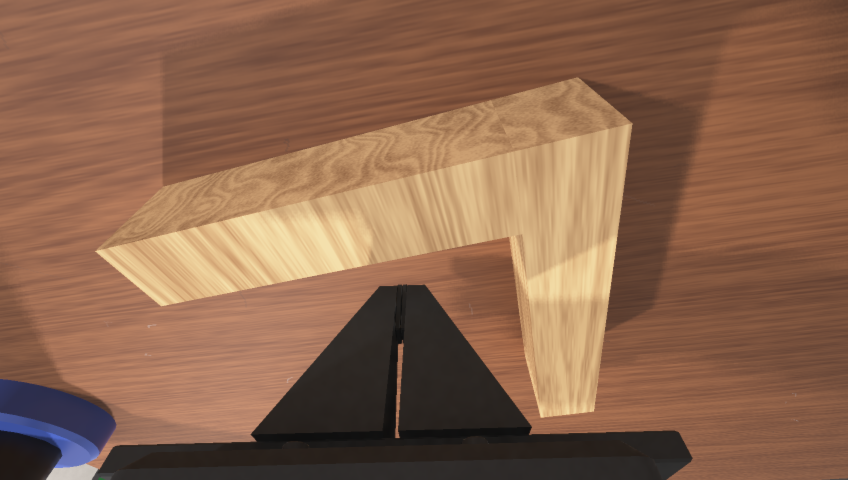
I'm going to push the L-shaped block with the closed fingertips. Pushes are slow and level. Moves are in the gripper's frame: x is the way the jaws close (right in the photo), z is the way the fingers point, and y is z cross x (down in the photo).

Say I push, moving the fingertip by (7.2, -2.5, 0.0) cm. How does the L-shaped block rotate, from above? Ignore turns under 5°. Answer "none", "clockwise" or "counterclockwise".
none

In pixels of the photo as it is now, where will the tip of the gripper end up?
(639, 227)

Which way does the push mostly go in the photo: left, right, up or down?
right
